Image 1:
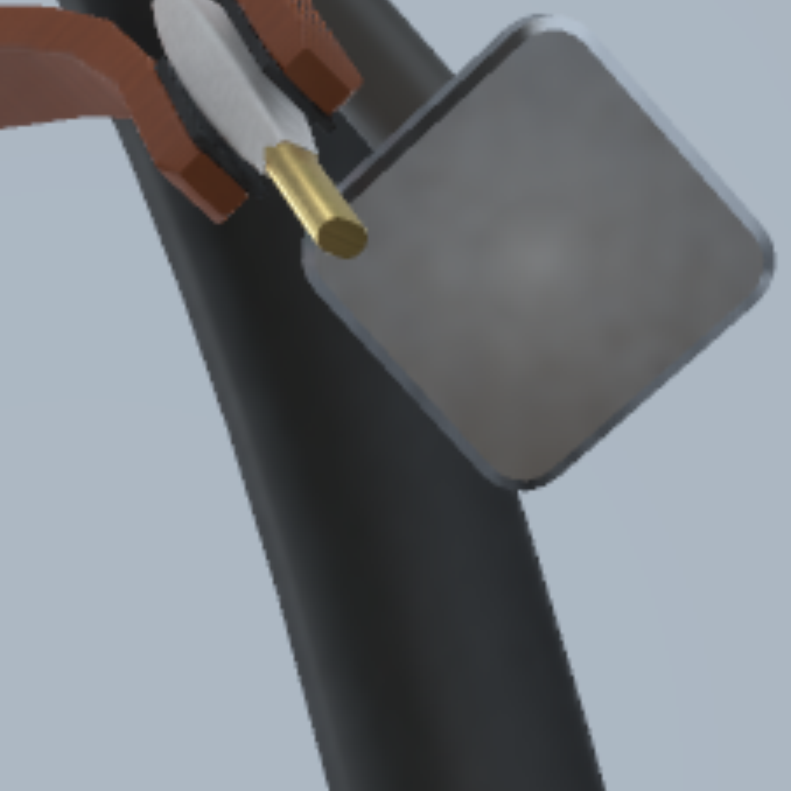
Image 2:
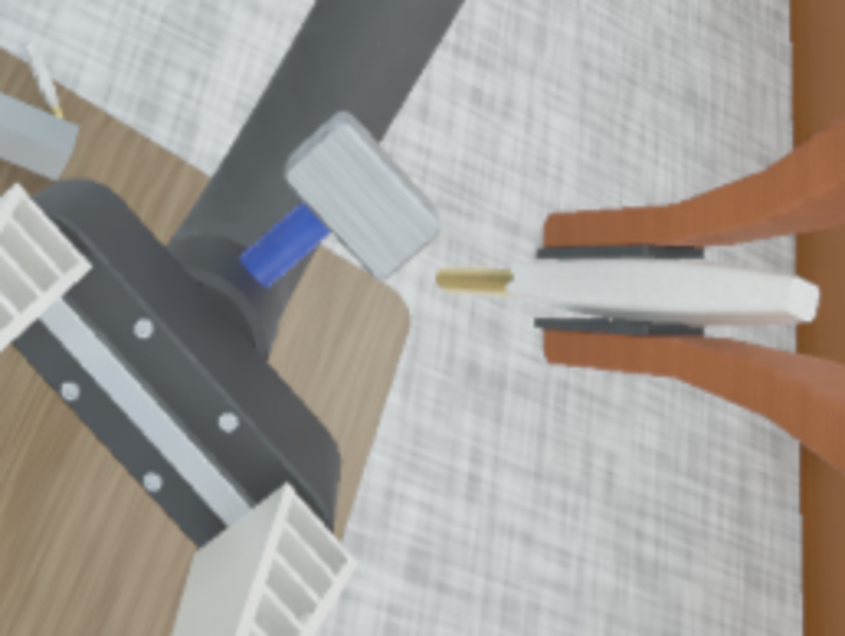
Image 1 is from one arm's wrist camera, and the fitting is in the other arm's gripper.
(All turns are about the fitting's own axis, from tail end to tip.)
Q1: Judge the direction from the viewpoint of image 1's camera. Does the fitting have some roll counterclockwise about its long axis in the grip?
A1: yes
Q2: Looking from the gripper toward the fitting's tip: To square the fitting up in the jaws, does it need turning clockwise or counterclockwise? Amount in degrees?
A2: counterclockwise, 16.9 deg
